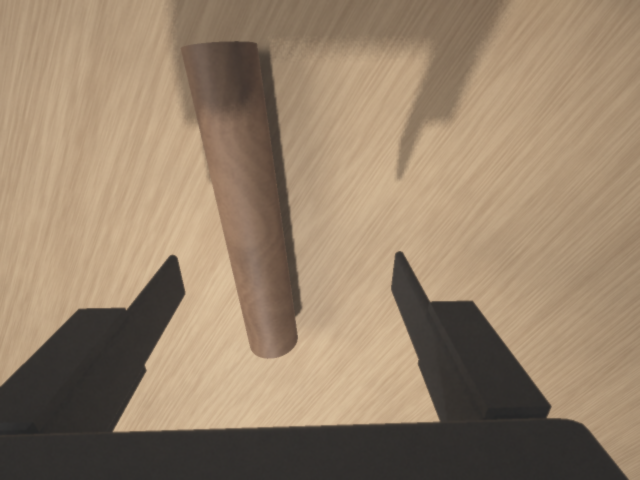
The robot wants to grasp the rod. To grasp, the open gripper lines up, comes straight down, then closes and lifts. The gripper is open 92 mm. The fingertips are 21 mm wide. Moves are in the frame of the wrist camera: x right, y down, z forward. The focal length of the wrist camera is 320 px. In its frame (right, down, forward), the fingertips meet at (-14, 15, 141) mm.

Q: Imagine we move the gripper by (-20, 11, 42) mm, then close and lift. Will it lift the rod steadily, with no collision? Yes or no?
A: Yes
